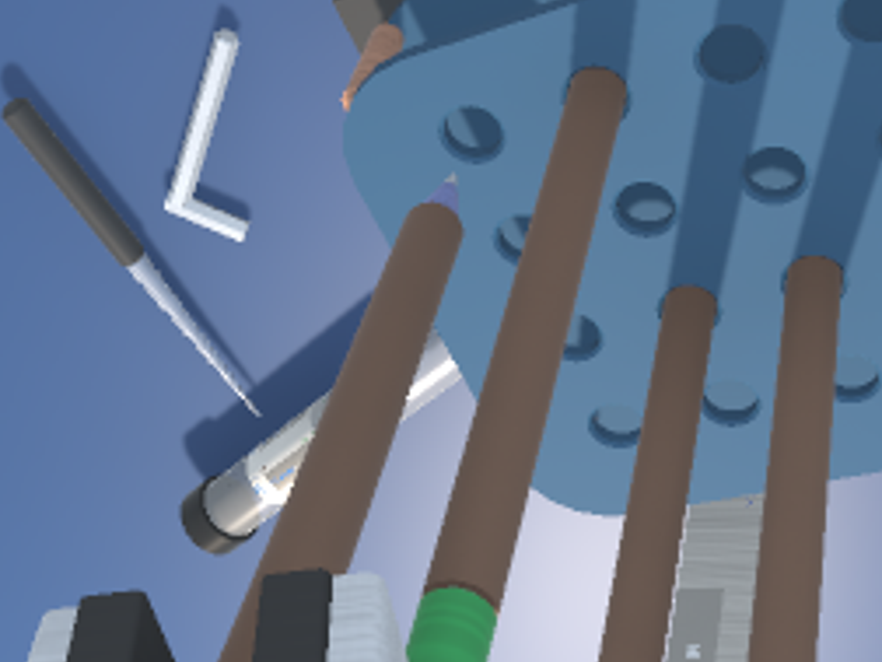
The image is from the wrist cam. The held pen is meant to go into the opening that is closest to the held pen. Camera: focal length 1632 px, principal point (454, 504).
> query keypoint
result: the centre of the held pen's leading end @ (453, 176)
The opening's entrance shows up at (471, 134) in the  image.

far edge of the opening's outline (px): (463, 157)
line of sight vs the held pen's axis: 25 degrees
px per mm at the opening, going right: 7.0
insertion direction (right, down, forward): [0.20, -0.70, 0.68]
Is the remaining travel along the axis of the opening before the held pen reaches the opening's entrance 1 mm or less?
no
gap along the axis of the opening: 11.9 mm
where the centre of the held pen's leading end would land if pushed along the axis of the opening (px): (470, 129)
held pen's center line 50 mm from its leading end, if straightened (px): (366, 420)
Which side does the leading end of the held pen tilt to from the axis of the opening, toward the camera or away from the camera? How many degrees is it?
away, 12 degrees
